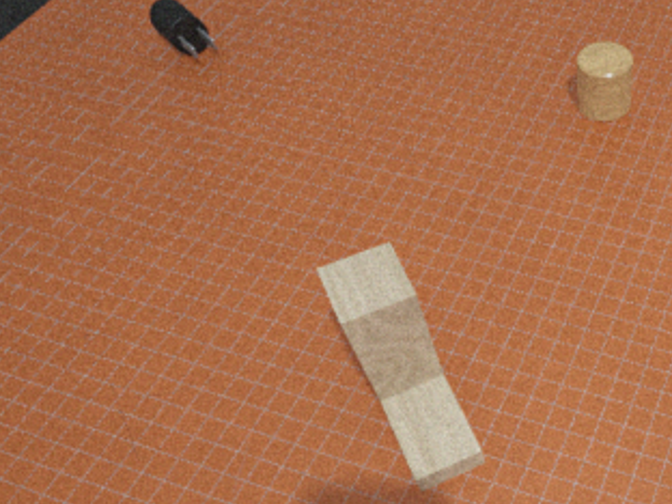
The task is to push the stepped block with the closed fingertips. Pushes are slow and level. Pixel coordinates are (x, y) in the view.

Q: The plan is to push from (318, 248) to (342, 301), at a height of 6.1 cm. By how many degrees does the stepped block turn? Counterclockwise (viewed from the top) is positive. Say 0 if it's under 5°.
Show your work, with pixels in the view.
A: In the view, it goes mostly down.
The center of mass is at (397, 353). Projected to the push's height, it's at (376, 304).
The push's line passes left of the center of mass.
Pushing down, left of the center of mass, turns it counterclockwise.
Answer: 14
